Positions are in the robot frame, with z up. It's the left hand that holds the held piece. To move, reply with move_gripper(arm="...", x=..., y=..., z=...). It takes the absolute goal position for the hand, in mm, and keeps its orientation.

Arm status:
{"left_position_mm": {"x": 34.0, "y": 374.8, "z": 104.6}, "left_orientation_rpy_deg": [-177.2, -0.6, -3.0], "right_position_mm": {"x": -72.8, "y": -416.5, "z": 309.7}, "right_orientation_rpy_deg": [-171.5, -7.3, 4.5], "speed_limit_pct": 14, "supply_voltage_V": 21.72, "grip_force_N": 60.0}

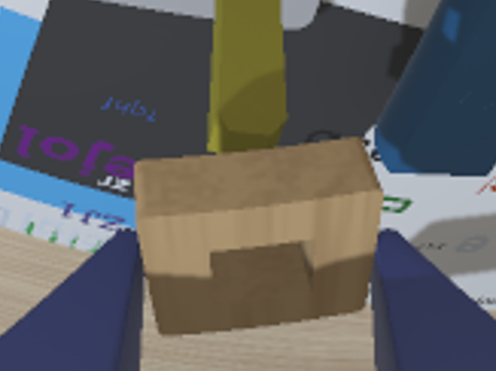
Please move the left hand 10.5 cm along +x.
move_gripper(arm="left", x=139.0, y=374.8, z=104.6)
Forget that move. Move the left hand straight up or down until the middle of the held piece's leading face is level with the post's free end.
move_gripper(arm="left", x=34.0, y=374.8, z=92.5)
